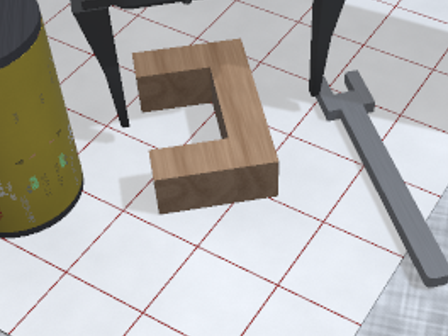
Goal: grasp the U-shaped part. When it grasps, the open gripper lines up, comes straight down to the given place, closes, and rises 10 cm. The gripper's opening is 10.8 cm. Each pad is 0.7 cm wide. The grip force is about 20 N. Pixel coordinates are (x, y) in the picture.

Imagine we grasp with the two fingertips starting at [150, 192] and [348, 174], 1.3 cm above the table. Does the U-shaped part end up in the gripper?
No
